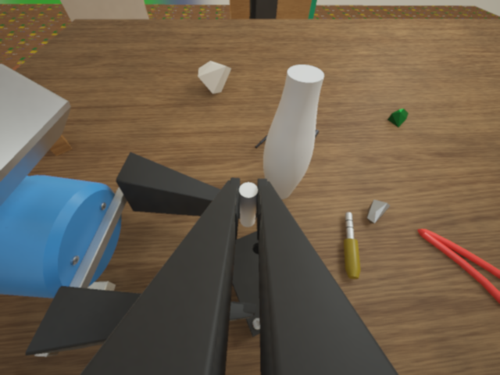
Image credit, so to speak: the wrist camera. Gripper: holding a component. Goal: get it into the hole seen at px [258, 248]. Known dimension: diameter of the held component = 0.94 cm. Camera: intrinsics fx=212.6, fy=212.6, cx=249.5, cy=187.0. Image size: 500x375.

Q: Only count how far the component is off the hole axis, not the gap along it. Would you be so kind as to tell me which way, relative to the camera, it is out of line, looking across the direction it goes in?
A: Toward the camera

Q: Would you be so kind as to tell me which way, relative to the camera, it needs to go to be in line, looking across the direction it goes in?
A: Away from the camera

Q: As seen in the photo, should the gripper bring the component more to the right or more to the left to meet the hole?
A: It should bring it more to the right.
